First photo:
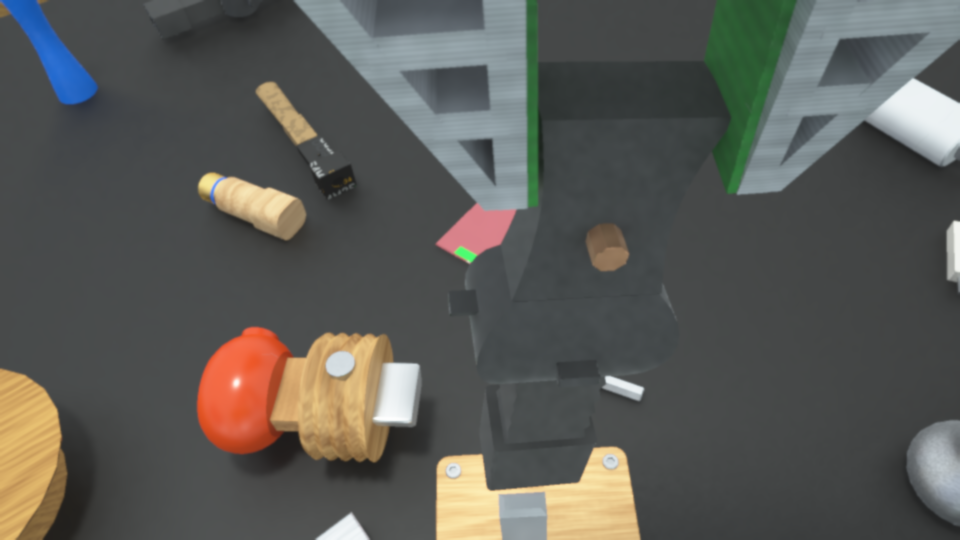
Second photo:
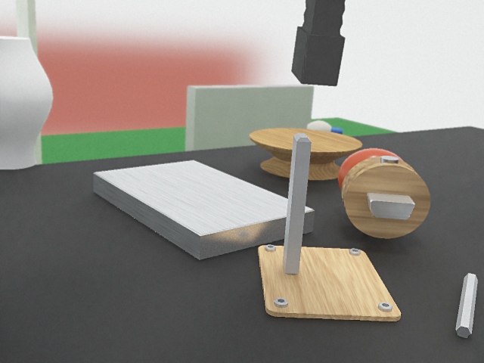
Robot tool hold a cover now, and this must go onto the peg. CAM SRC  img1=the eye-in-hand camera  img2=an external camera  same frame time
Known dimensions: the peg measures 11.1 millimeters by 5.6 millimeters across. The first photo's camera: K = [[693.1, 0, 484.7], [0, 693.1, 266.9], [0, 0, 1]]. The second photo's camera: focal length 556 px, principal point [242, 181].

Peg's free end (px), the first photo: [522, 502]
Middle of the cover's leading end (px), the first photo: [528, 455]
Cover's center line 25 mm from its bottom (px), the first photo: [545, 393]
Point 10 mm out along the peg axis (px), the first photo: [521, 486]
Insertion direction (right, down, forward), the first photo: [0.06, 0.62, 0.78]
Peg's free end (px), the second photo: [302, 135]
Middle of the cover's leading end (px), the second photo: [313, 78]
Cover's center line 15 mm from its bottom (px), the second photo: [319, 38]
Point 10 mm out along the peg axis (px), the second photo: [304, 110]
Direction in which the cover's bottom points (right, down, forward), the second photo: [-0.10, 0.91, 0.40]
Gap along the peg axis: 22 mm
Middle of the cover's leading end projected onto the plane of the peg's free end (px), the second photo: [307, 136]
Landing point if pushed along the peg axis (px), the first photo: [530, 494]

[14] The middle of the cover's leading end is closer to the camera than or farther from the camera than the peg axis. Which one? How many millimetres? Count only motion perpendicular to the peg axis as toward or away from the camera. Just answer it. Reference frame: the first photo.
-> 2 mm farther

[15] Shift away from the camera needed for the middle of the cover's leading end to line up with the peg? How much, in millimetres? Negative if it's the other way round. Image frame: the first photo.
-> -2

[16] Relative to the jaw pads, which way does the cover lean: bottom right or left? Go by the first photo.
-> Left

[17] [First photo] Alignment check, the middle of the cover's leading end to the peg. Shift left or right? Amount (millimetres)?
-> 2 mm left

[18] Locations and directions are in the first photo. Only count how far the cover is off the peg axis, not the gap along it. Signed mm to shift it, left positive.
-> 2 mm

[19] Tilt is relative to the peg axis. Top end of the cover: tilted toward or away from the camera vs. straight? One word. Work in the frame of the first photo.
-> away

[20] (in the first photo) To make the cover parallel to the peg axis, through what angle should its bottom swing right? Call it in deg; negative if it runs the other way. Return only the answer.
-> 8

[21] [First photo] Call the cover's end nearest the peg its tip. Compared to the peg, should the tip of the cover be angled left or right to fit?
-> Right.

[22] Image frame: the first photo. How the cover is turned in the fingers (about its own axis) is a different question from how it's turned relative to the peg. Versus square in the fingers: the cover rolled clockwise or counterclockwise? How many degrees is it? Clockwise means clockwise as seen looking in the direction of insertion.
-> 5° counterclockwise

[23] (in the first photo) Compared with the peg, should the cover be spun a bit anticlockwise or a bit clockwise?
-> clockwise

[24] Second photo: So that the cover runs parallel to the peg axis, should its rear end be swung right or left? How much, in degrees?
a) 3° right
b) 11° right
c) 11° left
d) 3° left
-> d

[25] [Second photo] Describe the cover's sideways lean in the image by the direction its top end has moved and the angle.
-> Right, 3°
